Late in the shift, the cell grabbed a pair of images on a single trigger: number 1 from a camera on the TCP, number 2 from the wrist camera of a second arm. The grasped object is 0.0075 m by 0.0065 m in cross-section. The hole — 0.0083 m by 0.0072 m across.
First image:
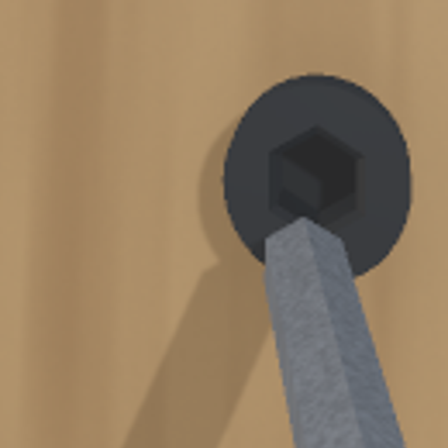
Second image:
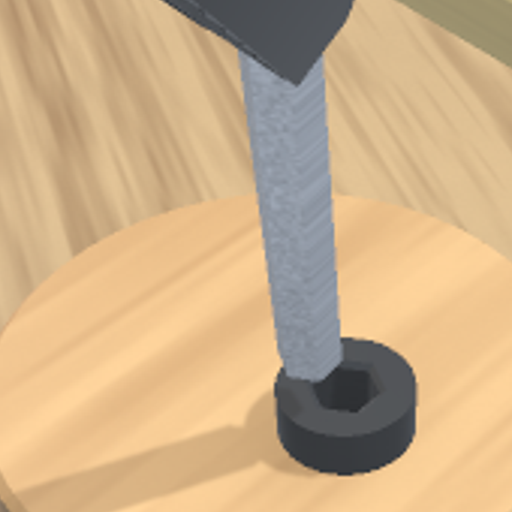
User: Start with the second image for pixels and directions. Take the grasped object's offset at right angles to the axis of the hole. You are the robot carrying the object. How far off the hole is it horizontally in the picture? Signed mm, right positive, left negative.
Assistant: -4.0 mm
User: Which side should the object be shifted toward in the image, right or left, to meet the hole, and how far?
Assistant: Right, 4.0 mm
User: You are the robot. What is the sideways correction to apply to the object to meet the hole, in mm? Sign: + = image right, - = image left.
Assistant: +4.0 mm
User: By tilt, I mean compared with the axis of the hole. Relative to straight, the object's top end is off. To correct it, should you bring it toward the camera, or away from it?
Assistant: away
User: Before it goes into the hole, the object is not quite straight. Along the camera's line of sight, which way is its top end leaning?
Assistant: Toward the camera
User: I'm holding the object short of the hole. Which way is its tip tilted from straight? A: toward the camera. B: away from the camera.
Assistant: B
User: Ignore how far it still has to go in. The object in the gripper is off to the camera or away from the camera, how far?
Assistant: To the camera, 2.8 mm.
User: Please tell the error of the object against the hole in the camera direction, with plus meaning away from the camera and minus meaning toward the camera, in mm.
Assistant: -2.8 mm
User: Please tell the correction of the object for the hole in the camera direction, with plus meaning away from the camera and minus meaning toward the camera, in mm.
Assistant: +2.8 mm
